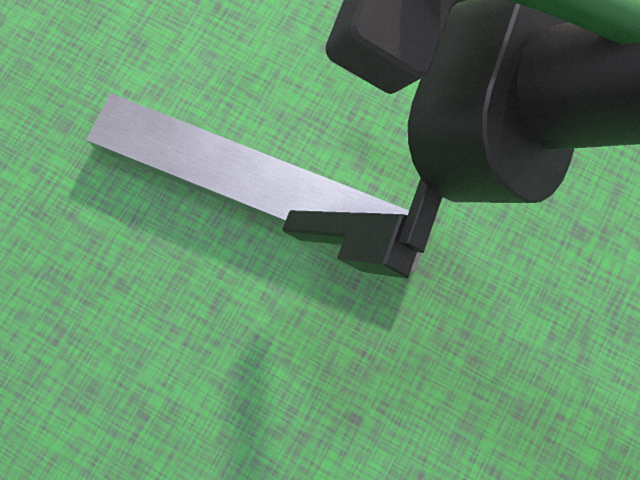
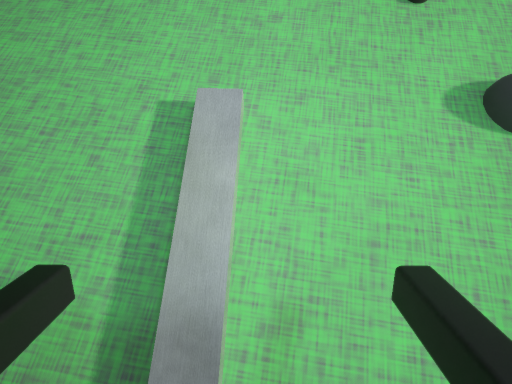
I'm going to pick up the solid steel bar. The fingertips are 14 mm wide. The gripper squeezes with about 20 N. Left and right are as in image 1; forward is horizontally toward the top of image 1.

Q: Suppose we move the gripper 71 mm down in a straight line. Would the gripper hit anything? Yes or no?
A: No
